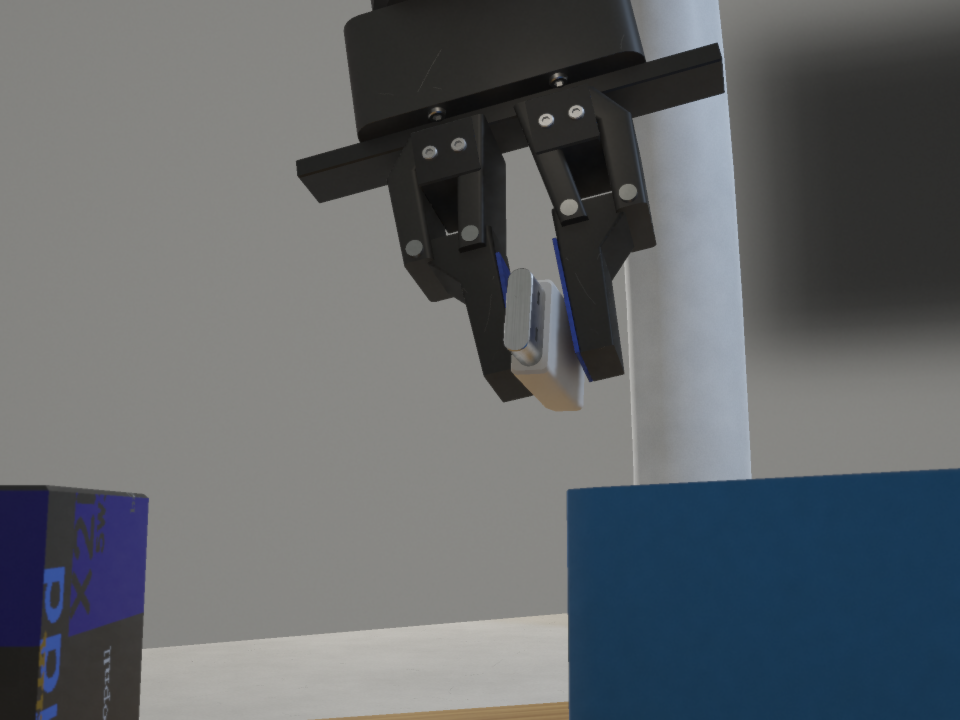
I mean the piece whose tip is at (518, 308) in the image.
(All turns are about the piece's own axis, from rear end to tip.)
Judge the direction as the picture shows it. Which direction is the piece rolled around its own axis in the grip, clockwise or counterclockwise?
clockwise
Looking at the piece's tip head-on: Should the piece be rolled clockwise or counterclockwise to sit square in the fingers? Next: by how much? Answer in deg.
13° counterclockwise
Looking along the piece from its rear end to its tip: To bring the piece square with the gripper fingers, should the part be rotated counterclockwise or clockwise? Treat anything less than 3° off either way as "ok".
clockwise
